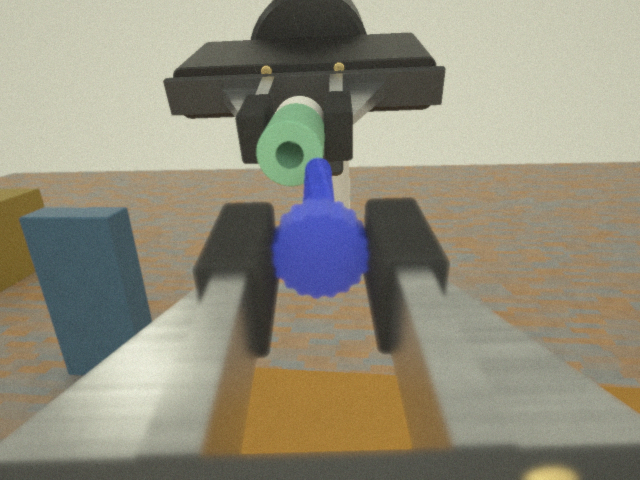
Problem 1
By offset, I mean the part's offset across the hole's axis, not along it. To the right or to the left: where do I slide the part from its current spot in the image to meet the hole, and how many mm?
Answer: To the left, 9.4 mm
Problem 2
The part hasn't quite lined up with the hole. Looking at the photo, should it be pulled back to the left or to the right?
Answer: It should be pulled back to the left.
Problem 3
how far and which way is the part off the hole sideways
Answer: 9.4 mm right
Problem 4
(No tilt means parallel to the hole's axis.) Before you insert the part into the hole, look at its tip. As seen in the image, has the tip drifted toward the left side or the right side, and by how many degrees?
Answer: The left side, 2.7 degrees
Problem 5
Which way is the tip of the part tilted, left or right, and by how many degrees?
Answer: Left, 2.7 degrees
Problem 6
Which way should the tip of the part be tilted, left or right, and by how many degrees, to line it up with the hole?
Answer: Right, 2.7 degrees
